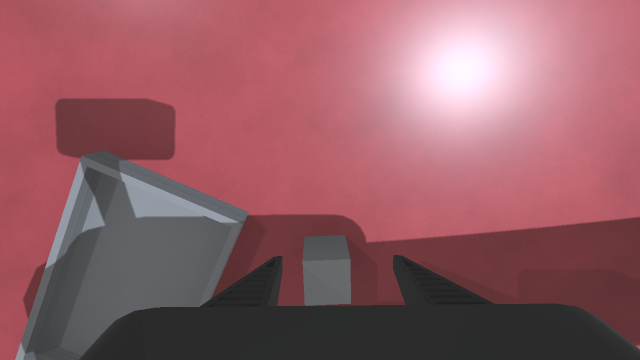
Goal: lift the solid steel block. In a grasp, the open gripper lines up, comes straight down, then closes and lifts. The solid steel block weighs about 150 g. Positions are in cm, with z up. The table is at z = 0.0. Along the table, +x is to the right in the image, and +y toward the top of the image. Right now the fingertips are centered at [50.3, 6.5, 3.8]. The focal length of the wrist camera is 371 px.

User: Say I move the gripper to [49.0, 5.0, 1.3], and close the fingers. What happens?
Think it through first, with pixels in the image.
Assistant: Open fingertips: [263, 268] and [359, 268]
Their height above the table: 1.3 cm
Way in: clear.
The fingers overlap it by 2.0 cm from their tips.
Width at the pads: 2.3 cm
Once gripped, the pads press on it head-on.
Weight: about 150 g
Center of mass: [326, 267], 0.2 cm horizontally from the middle of where it's gripped
The pads can hold that.
Answer: It's held firmly, and lifts cleanly.

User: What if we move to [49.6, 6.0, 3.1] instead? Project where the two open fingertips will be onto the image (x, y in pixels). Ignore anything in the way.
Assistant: [269, 266] and [375, 265]

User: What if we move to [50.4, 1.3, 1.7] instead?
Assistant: [289, 333] and [383, 332]
